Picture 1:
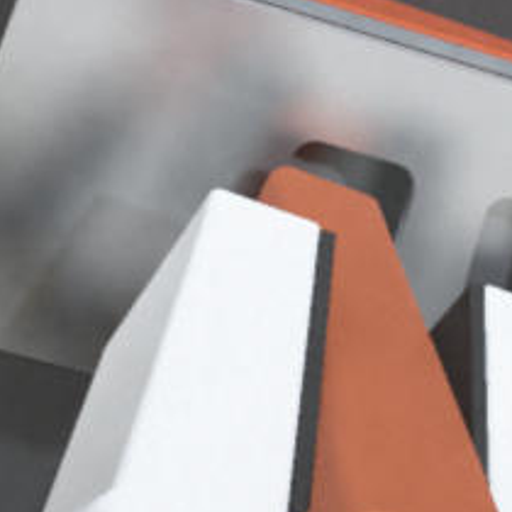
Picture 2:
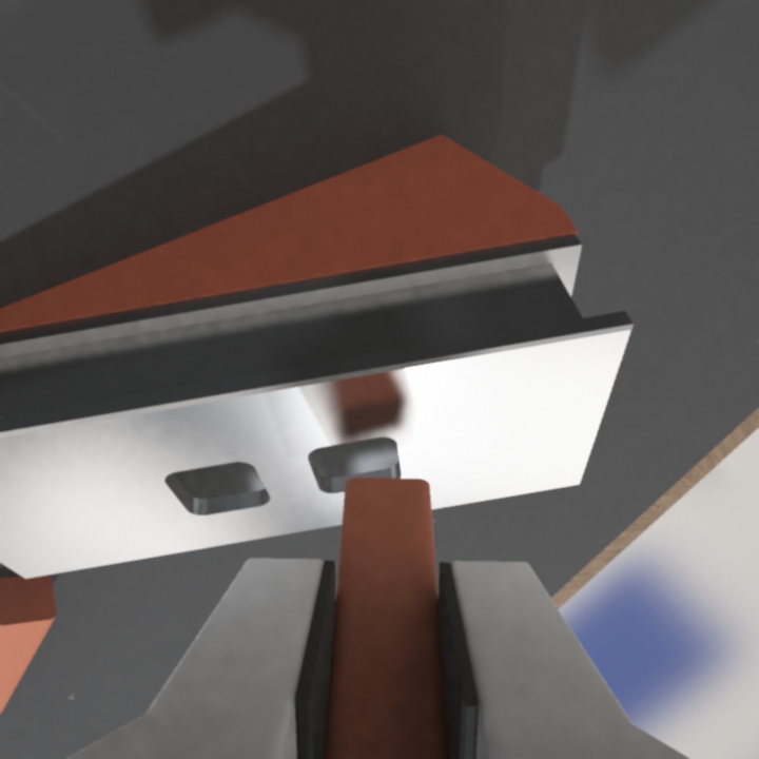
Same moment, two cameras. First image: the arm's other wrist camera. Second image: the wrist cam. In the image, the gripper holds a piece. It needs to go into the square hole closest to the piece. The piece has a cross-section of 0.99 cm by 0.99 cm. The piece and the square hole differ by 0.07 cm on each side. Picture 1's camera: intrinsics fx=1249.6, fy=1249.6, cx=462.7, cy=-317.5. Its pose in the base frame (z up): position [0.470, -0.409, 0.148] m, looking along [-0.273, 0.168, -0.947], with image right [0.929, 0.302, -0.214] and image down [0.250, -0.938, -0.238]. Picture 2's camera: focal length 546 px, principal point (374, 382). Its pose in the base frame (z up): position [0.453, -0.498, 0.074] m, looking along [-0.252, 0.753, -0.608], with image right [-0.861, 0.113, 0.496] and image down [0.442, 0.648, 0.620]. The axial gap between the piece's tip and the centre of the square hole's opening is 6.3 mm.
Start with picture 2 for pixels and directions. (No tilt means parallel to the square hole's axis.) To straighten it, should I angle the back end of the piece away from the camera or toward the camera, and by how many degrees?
Away from the camera, 7 degrees
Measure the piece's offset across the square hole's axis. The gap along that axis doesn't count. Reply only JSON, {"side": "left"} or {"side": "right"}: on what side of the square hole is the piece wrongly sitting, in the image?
{"side": "right"}
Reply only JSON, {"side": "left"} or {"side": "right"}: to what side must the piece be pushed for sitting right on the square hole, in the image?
{"side": "left"}
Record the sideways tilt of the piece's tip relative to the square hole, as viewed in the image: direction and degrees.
Right, 8°
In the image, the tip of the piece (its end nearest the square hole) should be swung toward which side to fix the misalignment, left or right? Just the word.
left
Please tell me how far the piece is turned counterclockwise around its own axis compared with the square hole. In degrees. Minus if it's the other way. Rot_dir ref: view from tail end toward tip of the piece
-6
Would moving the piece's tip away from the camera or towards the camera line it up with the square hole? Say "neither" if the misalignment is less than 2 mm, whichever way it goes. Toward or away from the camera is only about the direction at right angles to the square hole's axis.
neither
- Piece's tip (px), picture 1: (304, 238)
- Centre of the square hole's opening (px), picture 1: (339, 218)
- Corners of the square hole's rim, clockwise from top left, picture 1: (298, 134), (421, 170), (381, 302), (255, 267)
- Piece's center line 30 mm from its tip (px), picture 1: (367, 484)
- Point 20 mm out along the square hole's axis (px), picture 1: (357, 301)
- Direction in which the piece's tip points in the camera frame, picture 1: [-0.24, -0.05, 0.97]
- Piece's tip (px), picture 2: (387, 503)
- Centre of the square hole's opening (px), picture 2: (356, 466)
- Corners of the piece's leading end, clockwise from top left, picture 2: (344, 477), (431, 478), (426, 527), (348, 526)
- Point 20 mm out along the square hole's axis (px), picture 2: (376, 627)
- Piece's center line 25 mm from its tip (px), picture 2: (386, 744)
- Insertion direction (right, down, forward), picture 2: [-0.13, -0.74, 0.66]
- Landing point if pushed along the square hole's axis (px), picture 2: (380, 460)
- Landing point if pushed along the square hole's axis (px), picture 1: (302, 215)
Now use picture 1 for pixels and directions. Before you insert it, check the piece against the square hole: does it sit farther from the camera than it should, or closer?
Closer
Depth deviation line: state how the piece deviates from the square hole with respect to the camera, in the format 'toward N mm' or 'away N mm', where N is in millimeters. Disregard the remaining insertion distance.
toward 0.9 mm
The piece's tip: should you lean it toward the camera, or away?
away
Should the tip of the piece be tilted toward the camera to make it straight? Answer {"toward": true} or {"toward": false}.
{"toward": false}
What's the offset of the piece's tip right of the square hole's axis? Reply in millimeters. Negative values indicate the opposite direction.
-3.1
